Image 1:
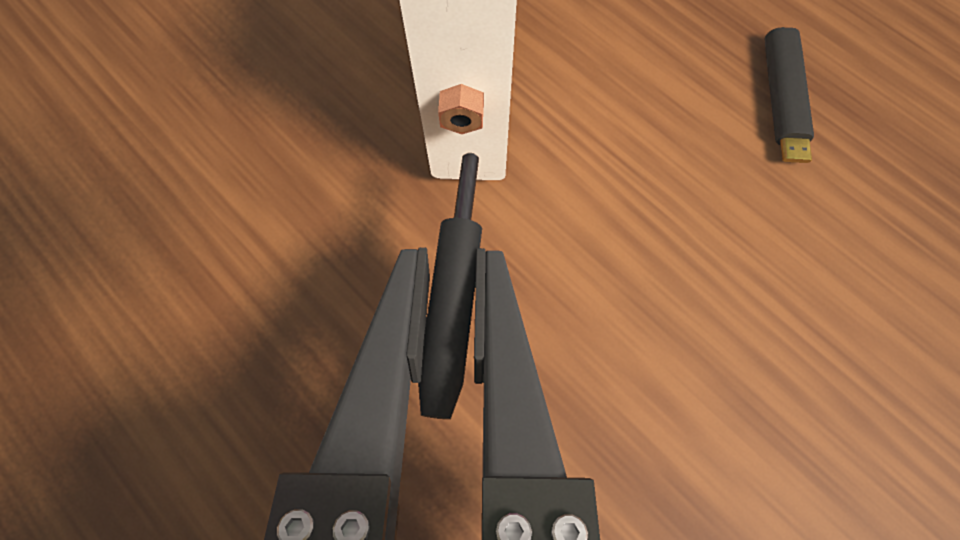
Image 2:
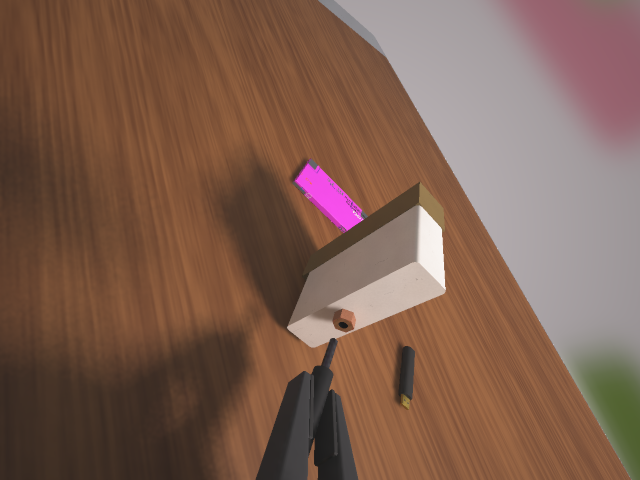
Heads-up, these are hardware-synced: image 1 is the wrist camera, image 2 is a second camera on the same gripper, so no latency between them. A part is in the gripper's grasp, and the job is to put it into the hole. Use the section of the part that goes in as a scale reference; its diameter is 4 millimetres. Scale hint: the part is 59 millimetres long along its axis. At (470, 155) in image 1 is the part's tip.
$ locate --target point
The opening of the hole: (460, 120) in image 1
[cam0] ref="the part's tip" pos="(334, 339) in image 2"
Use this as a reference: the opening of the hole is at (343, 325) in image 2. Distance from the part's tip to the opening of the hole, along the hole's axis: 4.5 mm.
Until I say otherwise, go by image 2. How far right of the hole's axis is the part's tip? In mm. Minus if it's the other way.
-2.4

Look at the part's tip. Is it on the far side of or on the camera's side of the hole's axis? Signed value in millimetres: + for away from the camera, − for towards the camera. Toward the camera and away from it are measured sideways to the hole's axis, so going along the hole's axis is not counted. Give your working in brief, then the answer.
Image 2: tip at (334, 339), hole at (343, 325)
Image 1: tip at (470, 155), hole at (460, 120)
Let g be the gap along the axis, d the offset away from image 2's camera, and s the offset to the right in image 2
s ≈ -2.4 mm
In image 2 it looks 7.9 mm out along the axis: 0.8 g + 0.6 d + 0.01 s = 7.9
In image 1 it looks 2.8 mm across the axis (right is positive): 0.66 d + 0.75 s = 2.8
Solving: g = 4.7 mm, d = 7.0 mm
So: 7.0

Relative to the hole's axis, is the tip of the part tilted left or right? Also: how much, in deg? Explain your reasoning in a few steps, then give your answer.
Tip at (334, 339)
20 mm back along its center line: (322, 376)
If it were straight, that would be at (324, 378)
The difference has a component of 2.5 px left
At about 2.3 px/mm, that's 2.5 / 2.3 = 1.1 mm
Its tail end leans asin(1.1 / 20) = 3° that way, so its tip points right
So: right, 3°

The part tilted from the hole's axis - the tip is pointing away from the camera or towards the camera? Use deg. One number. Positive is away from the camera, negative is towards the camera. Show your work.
Tip at (334, 339)
20 mm back along its center line: (322, 376)
If it were straight, that would be at (324, 378)
The difference has a component of 1.0 px towards the camera
At about 1.16 px/mm, that's 1.0 / 1.16 = 0.9 mm
Its tail end leans asin(0.9 / 20) = 3° that way, so its tip points away from the camera
So: 3
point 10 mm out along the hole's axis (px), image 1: (458, 160)
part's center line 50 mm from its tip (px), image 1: (442, 371)
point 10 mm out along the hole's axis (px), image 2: (338, 342)
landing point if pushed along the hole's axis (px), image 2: (336, 332)
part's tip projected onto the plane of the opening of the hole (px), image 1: (471, 138)
